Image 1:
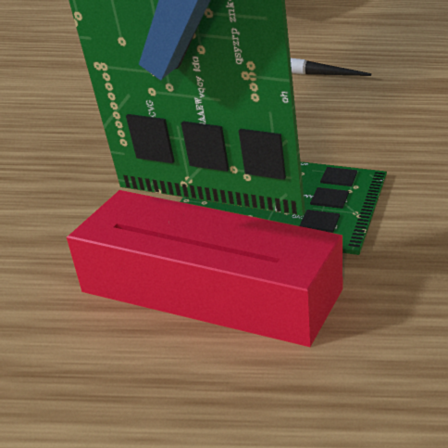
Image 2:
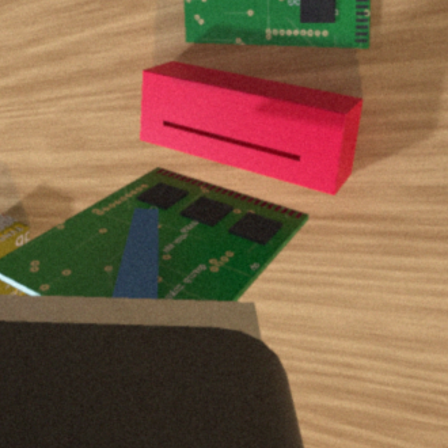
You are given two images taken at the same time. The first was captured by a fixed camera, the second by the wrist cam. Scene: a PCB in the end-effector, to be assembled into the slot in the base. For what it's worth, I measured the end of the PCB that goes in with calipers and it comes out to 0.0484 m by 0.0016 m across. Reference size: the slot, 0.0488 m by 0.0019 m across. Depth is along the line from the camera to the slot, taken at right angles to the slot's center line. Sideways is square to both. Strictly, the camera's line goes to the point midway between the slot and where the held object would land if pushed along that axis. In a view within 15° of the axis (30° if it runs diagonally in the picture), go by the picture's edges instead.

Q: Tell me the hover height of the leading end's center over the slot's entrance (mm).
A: 19.8 mm
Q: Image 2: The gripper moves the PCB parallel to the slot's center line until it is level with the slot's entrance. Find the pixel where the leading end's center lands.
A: [256, 168]
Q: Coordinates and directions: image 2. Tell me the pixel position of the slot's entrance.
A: [227, 139]
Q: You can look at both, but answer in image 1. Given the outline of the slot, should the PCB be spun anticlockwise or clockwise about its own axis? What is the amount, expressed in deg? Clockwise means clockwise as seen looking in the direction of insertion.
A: clockwise, 0.8°
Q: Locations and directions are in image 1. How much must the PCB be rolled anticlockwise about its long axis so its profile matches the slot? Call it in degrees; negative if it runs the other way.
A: -0.8
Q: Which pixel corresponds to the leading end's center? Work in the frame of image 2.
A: [227, 190]
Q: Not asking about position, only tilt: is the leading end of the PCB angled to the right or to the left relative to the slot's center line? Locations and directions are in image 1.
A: right
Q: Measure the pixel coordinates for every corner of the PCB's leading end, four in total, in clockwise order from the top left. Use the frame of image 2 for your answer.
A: [159, 166], [307, 213], [307, 218], [159, 171]
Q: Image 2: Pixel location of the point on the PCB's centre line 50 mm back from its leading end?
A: [114, 278]
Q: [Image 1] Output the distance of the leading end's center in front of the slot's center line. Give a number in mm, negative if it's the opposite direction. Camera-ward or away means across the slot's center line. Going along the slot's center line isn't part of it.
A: 11.6
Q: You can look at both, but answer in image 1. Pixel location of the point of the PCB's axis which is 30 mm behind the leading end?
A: [187, 82]
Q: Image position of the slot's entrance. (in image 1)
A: [194, 242]
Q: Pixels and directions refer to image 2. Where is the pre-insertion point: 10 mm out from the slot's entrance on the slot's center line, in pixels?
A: [212, 148]
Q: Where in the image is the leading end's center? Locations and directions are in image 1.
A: [210, 199]
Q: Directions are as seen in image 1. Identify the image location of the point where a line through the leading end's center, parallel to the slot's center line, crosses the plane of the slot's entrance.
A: [219, 265]
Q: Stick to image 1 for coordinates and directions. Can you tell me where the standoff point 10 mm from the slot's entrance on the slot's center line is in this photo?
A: [189, 211]
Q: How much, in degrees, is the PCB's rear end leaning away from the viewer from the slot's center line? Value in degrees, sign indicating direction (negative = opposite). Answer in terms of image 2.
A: 2.5
